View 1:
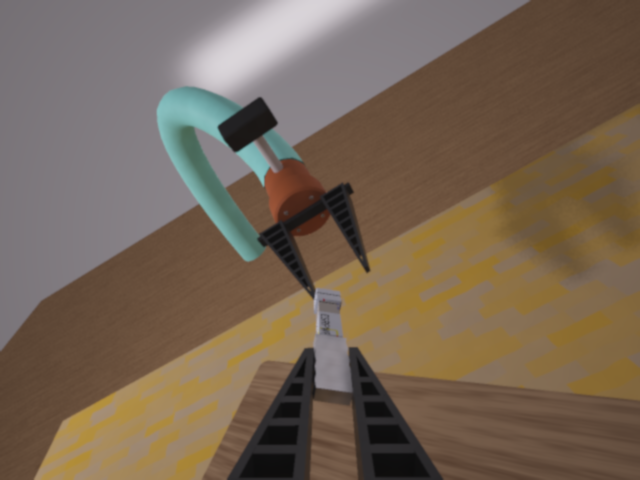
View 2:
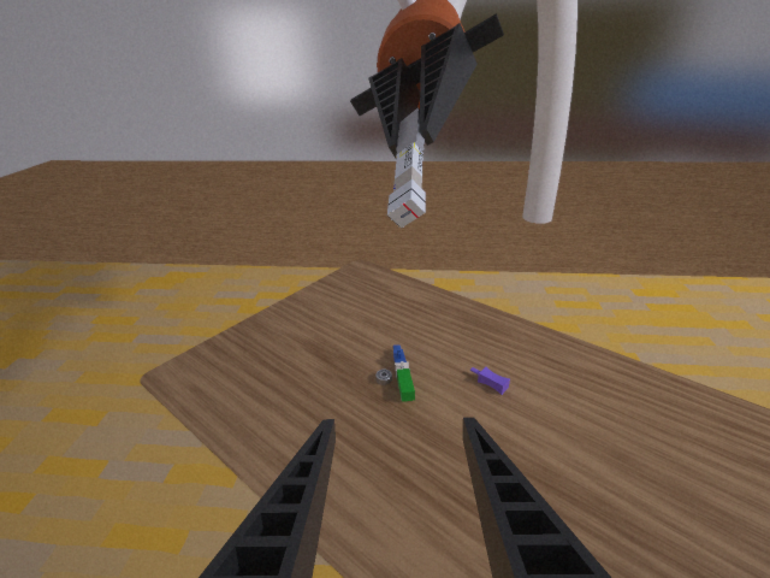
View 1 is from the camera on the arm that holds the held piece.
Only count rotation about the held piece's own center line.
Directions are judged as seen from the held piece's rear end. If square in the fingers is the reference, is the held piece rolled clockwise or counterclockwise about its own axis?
clockwise
